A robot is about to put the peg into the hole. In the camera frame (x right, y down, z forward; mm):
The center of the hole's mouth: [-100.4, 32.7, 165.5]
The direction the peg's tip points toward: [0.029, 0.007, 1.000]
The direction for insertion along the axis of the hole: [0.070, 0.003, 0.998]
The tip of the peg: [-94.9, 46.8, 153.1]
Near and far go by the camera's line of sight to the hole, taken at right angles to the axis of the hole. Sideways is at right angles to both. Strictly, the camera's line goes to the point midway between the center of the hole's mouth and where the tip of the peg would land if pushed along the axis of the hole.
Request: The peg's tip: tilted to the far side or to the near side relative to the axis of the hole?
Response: far side
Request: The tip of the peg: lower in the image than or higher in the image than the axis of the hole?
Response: lower
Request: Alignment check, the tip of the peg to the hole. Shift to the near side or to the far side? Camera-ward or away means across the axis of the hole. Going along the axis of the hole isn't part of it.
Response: far side
